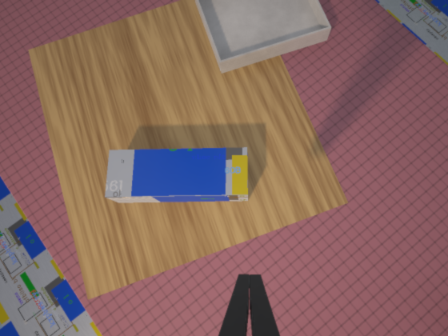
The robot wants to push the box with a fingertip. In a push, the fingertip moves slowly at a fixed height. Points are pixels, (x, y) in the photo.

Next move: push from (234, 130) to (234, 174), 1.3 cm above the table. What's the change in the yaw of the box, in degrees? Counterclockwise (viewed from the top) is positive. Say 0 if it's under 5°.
-22
